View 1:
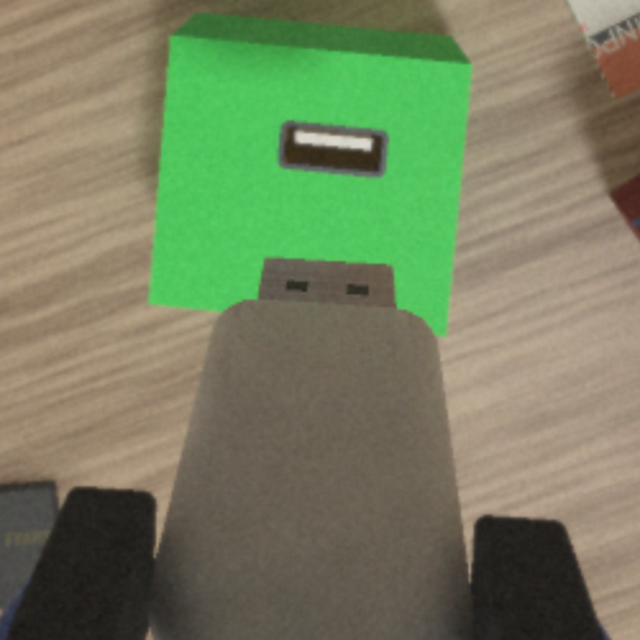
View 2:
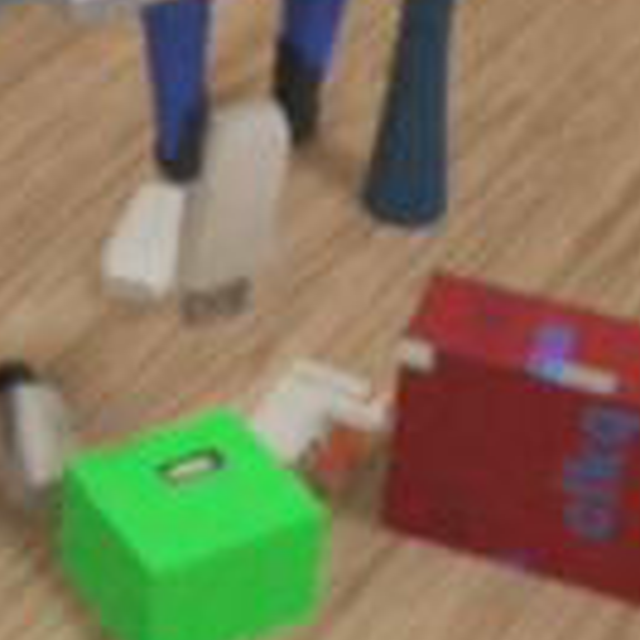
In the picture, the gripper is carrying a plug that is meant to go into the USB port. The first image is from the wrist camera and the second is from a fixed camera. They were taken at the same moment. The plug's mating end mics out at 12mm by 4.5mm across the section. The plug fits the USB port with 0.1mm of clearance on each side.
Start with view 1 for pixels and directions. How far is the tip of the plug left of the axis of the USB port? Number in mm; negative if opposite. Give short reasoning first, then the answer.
Tip at (327, 282), USB port at (332, 149)
Gap along the axis ≈ 39.2 mm
Pushed straight in, it lands at (331, 175)
Its miss has a component of 1.5 px left
Scale that way ≈ 7.96 px/mm
Offset = 1.5 / 7.96 = 0.2 mm
Answer: 0.2
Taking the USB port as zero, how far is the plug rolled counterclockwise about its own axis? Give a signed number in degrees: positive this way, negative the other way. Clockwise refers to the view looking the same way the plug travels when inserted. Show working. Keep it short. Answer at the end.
Across its tip, its midline runs from (263, 278) to (392, 286)
Matched to the USB port, that would run from (263, 275) to (392, 289)
So it's rolled about 3° counterclockwise
Answer: 3
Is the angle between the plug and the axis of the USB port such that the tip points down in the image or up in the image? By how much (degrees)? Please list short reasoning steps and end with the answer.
Tip at (327, 282)
30 mm back along its center line: (316, 485)
If it were straight, that would be at (322, 435)
The difference has a component of 52.0 px down in the image
At about 14.53 px/mm, that's 52.0 / 14.53 = 3.6 mm
Its back end leans asin(3.6 / 30) = 7° that way, so its tip points up in the image
Answer: up, 7°
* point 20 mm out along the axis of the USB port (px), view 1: (331, 191)
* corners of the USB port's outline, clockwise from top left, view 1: (286, 125), (383, 135), (379, 172), (282, 162)
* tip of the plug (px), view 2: (212, 315)
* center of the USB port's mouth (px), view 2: (191, 466)
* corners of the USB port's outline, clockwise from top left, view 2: (158, 468), (212, 449), (224, 464), (170, 483)
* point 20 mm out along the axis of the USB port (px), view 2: (197, 385)
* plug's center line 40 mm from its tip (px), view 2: (239, 150)
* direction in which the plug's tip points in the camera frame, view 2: [-0.05, 0.79, 0.61]
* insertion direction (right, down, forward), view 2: [0.00, 0.86, 0.52]
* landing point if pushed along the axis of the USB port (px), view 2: (201, 476)
